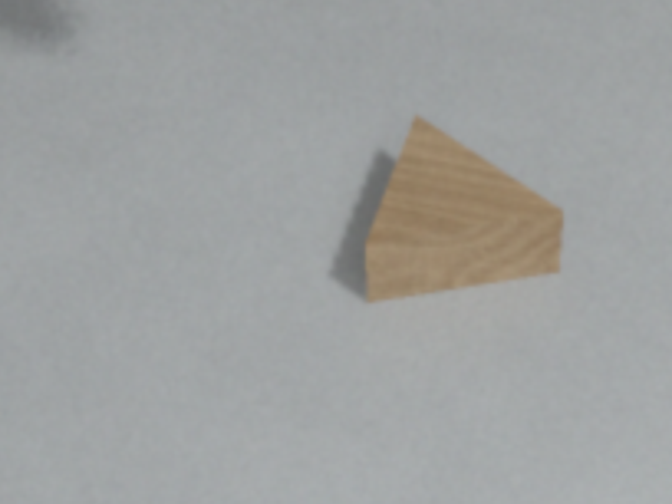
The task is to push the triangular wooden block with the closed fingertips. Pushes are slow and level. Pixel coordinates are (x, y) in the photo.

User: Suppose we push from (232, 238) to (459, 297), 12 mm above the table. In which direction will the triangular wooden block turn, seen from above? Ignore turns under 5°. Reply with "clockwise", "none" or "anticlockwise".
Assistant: anticlockwise
